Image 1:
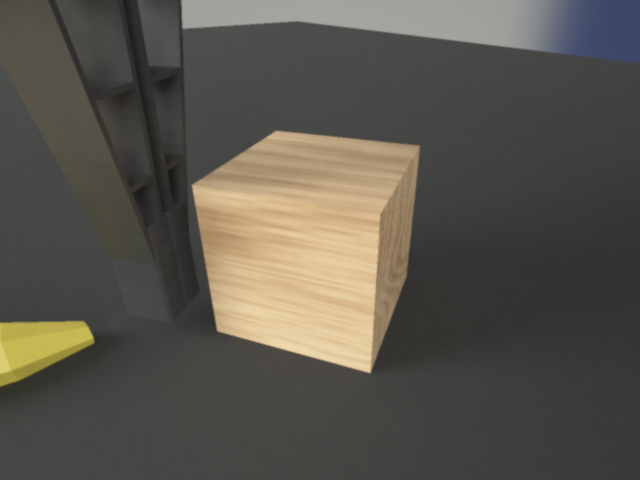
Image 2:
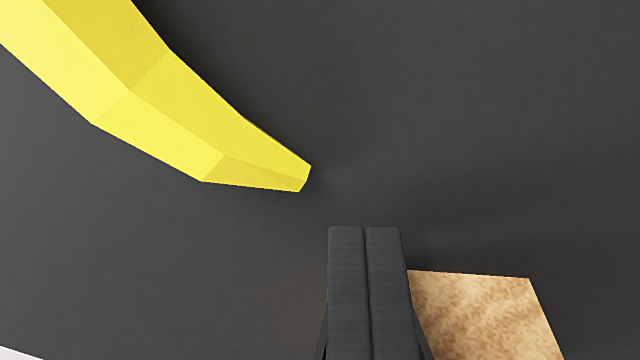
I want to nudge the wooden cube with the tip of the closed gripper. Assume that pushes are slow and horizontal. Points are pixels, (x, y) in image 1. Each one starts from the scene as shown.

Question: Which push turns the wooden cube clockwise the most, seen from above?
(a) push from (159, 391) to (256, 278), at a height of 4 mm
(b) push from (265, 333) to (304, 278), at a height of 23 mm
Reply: (a)
